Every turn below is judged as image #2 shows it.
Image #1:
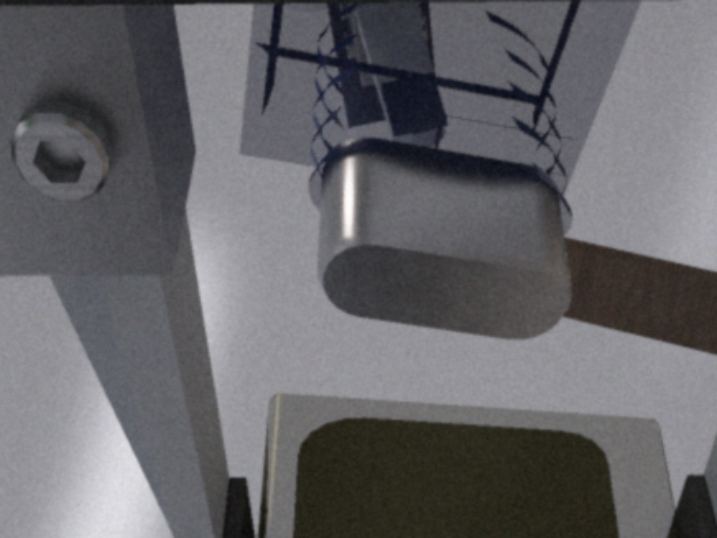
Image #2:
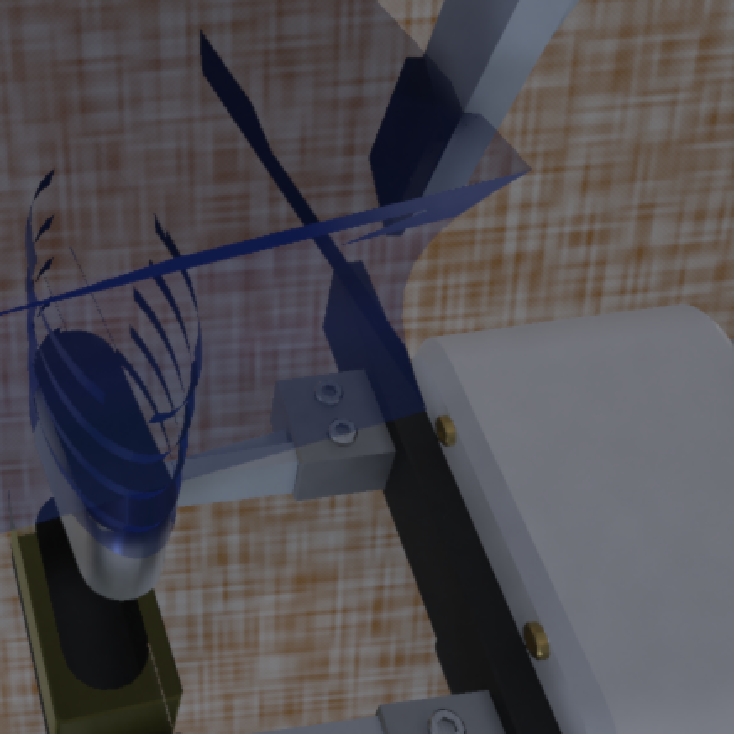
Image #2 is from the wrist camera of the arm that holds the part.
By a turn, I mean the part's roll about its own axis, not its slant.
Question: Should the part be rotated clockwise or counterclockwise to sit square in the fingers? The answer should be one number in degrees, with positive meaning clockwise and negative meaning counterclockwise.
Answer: 19
